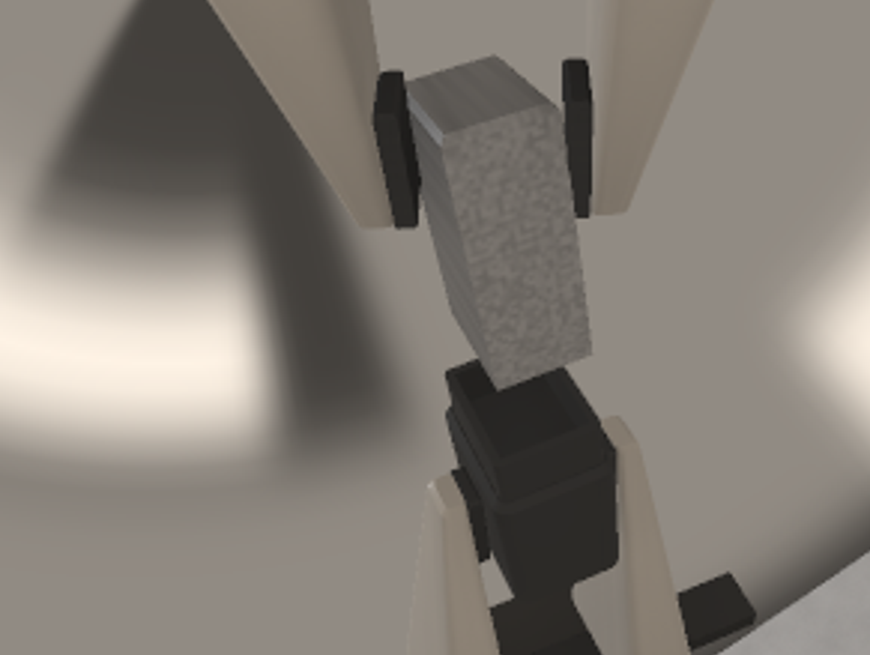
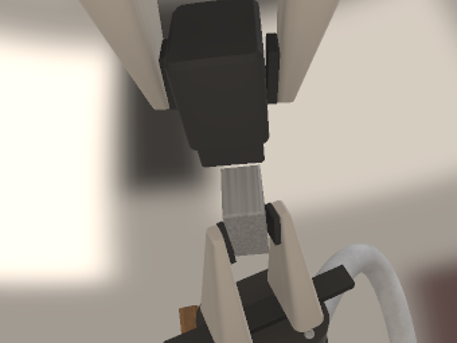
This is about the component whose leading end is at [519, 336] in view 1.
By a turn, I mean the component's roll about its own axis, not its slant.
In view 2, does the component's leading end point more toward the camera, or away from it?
toward

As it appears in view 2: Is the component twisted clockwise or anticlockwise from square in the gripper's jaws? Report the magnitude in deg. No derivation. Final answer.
21° clockwise

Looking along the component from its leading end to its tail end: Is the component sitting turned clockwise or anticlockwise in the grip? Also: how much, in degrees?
21° clockwise

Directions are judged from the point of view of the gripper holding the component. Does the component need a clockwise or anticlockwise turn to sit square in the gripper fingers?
clockwise
